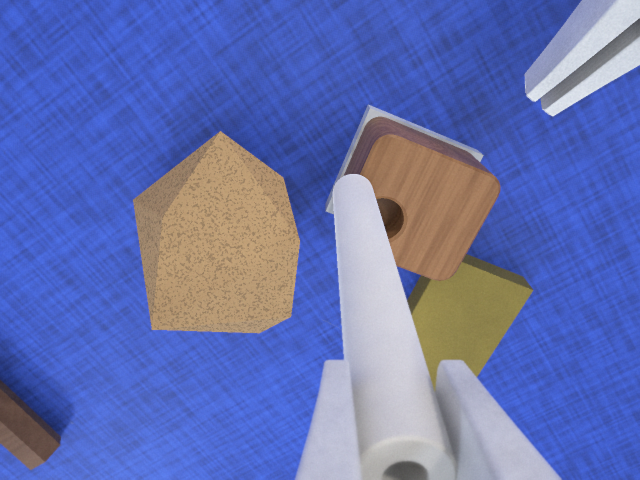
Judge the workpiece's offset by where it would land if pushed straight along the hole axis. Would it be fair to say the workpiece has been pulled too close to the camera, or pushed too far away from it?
pulled
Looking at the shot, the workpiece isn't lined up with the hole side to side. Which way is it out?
Left
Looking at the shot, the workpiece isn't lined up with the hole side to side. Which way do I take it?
Right
